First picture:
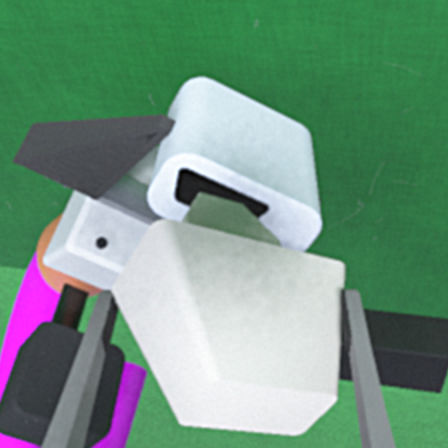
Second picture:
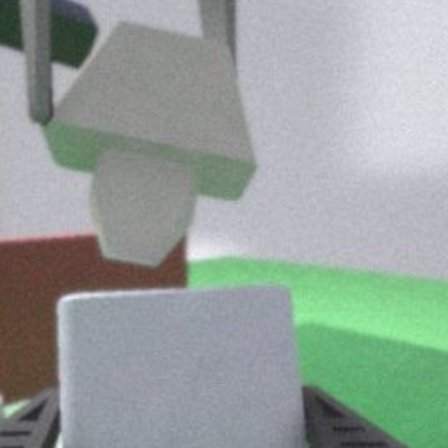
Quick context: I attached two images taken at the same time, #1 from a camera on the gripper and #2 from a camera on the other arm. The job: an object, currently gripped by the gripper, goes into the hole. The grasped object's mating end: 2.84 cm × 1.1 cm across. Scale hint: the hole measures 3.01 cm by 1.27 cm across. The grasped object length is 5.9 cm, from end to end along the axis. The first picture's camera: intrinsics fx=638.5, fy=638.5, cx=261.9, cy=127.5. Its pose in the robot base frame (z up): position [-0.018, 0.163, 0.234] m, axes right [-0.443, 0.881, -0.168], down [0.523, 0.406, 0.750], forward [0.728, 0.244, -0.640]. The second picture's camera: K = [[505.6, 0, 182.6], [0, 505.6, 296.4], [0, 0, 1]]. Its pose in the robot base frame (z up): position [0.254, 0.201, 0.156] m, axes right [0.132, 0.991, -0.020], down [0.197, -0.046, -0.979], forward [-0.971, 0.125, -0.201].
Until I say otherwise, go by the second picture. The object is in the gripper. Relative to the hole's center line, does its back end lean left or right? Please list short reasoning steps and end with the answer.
Tip at (130, 259)
50 mm back along its center line: (165, 81)
If it were straight, that would be at (120, 78)
The difference has a component of 44.2 px right
At about 3.73 px/mm, that's 44.2 / 3.73 = 11.8 mm
Its back end leans asin(11.8 / 50) = 14° that way, so its tip points left
Final answer: right
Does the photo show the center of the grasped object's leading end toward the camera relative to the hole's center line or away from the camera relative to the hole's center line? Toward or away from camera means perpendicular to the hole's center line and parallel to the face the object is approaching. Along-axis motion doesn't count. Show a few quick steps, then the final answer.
The second picture: tip at (130, 259), hole at (144, 300)
The first picture: tip at (217, 205), hole at (217, 200)
Let g be the gap along the axis, d the offset away from the second picture's camera, and s the offset to the right in the second picture
s ≈ -3.0 mm
In the second picture it looks 10.5 mm out along the axis: 0.99 g - 0.15 d = 10.5
In the first picture it looks 1.2 mm out along the axis: 0.61 g - 0.72 d + 0.32 s = 1.2
Solving: g = 11.6 mm, d = 6.9 mm
Final answer: away
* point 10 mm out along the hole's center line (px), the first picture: (215, 222)
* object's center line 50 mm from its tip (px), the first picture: (251, 369)
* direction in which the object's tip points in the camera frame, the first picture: [-0.20, -0.61, 0.77]
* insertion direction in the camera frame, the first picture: [0.00, -0.52, 0.86]
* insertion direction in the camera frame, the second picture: [0.07, 0.99, -0.16]
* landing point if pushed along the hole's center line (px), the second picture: (132, 305)
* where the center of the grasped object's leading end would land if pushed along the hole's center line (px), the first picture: (219, 180)
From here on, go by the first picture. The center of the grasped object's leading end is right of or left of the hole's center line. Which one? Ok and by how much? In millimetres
0.0 mm
